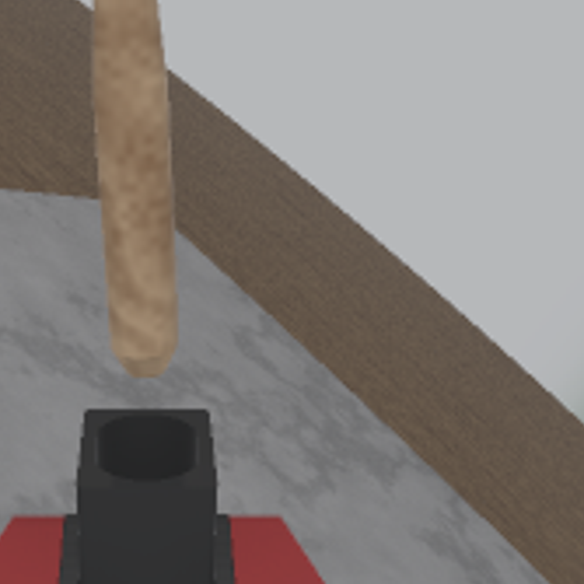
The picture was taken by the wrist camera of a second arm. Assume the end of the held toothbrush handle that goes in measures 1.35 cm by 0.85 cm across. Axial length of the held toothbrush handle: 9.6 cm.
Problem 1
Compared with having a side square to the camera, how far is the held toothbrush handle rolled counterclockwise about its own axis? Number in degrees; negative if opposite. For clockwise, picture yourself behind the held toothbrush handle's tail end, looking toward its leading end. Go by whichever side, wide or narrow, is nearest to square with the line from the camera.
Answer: -4

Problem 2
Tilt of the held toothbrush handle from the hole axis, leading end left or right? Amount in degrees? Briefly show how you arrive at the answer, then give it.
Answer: Leading end at (146, 364)
30 mm back along its center line: (133, 134)
If it were straight, that would be at (146, 132)
The difference has a component of 13.1 px left
At about 8.46 px/mm, that's 13.1 / 8.46 = 1.5 mm
Its tail end leans asin(1.5 / 30) = 3° that way, so its leading end points right
So: 3° right

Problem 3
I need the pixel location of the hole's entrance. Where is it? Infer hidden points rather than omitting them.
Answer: (146, 445)

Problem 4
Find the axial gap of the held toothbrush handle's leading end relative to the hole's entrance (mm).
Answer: 10.2

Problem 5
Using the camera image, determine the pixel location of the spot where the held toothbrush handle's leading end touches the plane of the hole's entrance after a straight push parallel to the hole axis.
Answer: (146, 435)

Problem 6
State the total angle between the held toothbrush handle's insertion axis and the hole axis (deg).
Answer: 3
